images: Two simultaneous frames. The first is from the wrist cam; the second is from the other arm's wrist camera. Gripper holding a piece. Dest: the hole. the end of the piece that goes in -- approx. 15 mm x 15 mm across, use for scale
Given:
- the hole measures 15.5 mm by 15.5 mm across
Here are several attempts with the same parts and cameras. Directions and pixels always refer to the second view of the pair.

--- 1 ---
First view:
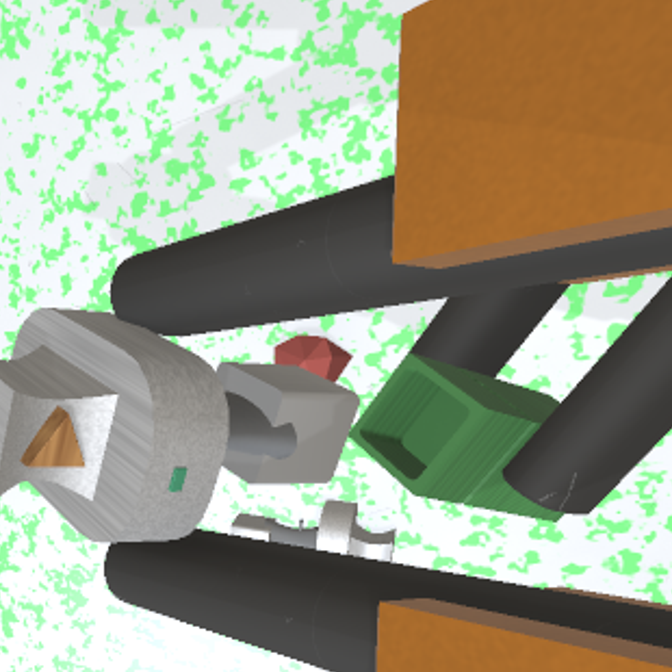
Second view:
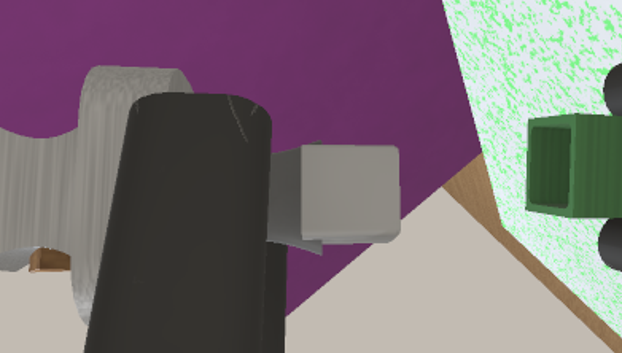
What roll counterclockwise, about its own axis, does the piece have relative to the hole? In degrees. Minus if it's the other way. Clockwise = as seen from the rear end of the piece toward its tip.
+12.7

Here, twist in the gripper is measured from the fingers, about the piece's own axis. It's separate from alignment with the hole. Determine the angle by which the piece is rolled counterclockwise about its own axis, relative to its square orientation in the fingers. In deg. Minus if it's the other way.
-21.7

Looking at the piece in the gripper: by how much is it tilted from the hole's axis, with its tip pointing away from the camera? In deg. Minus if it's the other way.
-9.3
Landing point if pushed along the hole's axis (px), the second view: x=543, y=196

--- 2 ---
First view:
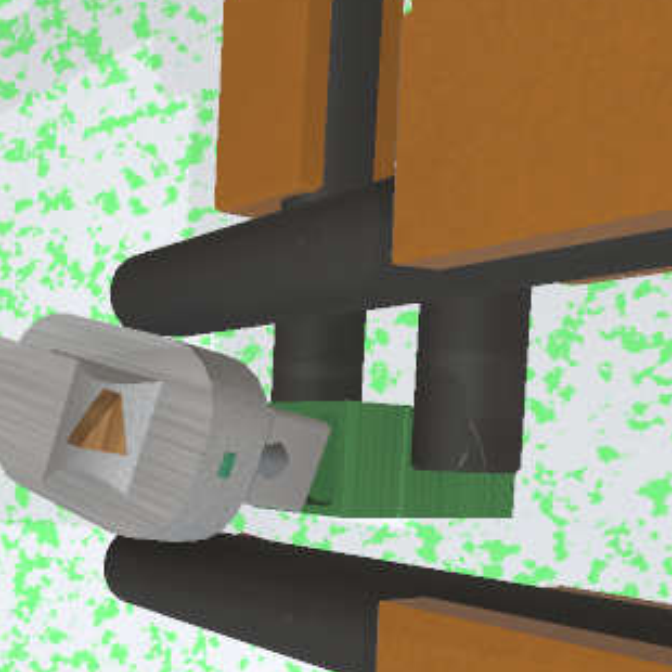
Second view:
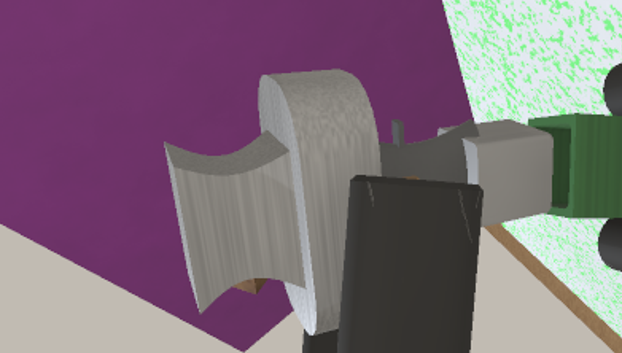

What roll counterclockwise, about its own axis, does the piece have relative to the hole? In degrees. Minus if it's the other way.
-14.1

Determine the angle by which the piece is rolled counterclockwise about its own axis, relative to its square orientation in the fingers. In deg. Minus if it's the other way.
-14.9

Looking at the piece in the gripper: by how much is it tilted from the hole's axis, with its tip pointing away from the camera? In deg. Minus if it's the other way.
+5.3
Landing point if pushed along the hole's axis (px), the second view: x=548, y=164
